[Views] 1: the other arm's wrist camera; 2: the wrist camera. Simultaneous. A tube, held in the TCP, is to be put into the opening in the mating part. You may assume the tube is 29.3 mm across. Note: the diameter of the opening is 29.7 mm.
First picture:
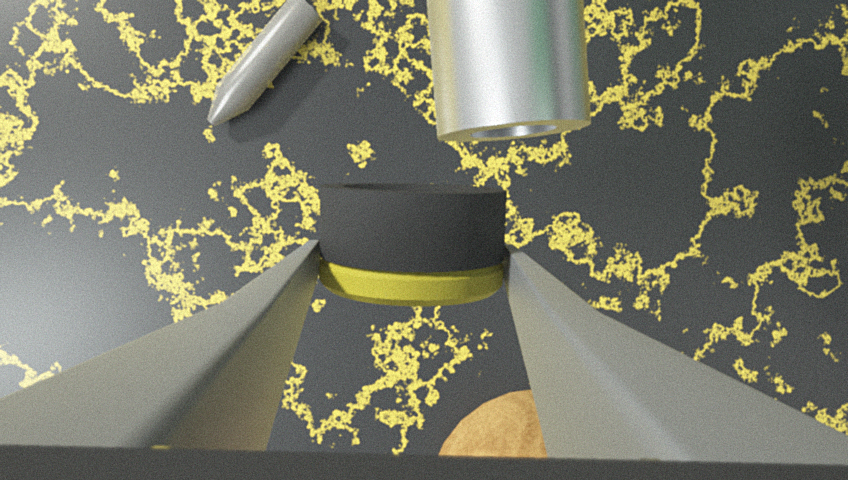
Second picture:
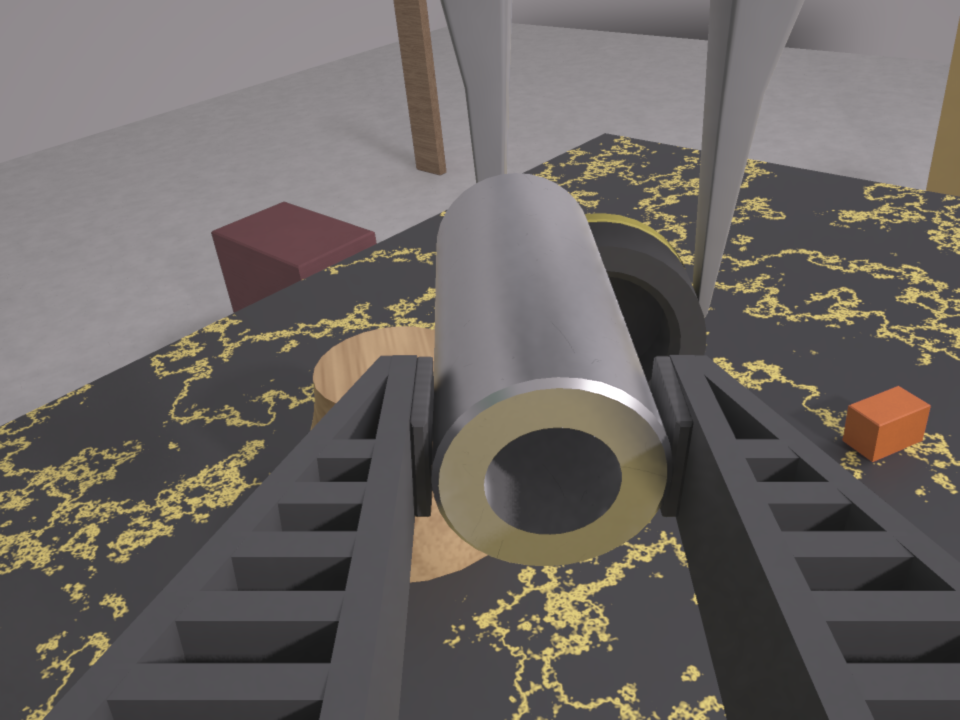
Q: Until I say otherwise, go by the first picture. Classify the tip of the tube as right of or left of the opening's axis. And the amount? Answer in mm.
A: 21 mm right

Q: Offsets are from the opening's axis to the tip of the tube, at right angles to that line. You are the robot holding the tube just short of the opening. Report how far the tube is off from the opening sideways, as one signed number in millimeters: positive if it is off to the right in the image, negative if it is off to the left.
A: +21 mm

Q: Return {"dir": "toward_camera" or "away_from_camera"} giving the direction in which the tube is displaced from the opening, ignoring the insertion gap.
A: {"dir": "toward_camera"}

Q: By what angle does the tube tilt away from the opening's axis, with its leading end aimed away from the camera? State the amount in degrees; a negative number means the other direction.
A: -4

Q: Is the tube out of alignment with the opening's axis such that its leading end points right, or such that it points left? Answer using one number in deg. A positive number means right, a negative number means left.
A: 6

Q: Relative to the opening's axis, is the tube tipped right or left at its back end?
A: left

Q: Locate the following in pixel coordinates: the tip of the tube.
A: (512, 131)

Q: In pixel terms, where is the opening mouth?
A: (413, 187)

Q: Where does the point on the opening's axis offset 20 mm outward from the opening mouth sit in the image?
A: (415, 102)

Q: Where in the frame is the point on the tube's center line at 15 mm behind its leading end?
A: (507, 53)

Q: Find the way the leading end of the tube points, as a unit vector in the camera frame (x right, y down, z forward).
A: [0.08, 1.00, 0.06]

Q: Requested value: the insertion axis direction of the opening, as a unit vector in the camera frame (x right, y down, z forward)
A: [-0.03, 0.99, 0.14]

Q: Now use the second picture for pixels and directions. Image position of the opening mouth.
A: (601, 344)

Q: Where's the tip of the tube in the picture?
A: (513, 247)

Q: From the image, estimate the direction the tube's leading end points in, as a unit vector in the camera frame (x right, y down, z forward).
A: [-0.03, -0.52, 0.85]

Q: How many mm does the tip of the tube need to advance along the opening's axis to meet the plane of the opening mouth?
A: 13 mm

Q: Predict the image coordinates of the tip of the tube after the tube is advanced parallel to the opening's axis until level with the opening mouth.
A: (515, 226)

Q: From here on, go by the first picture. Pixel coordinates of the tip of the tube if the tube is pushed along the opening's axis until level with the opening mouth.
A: (509, 196)

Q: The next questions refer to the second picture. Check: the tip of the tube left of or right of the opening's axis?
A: left

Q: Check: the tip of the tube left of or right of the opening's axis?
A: left

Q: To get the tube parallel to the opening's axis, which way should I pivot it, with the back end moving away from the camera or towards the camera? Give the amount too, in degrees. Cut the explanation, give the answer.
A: 5 degrees towards
